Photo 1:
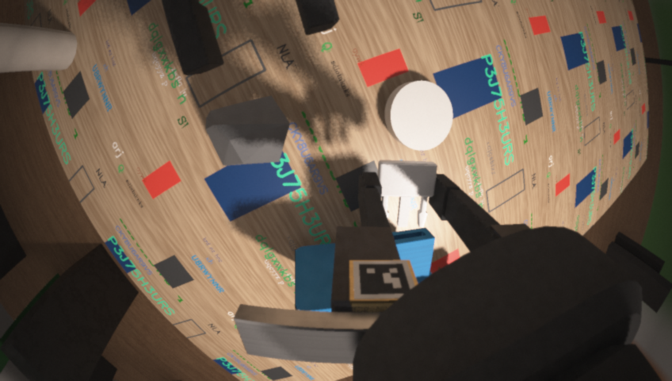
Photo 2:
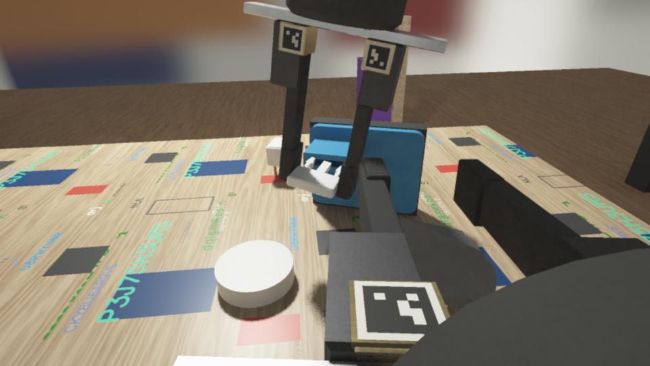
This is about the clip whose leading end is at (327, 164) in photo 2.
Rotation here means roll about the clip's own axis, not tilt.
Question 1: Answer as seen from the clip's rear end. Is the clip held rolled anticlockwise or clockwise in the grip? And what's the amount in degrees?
0°
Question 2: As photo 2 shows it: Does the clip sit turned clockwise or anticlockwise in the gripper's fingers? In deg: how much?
0°
